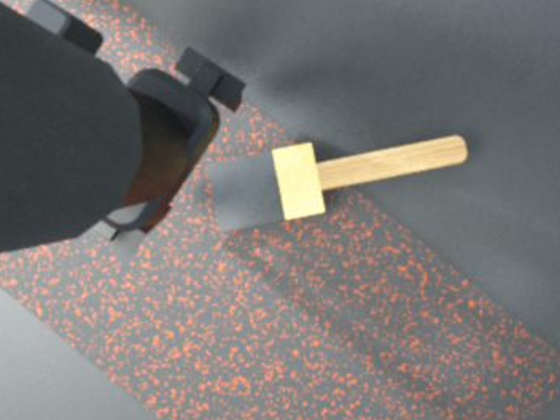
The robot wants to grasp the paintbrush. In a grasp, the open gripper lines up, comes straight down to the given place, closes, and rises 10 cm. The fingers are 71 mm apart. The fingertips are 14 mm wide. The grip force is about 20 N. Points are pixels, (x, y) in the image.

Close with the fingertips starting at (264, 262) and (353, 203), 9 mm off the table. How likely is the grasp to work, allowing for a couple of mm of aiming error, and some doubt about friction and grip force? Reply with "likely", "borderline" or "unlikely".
unlikely
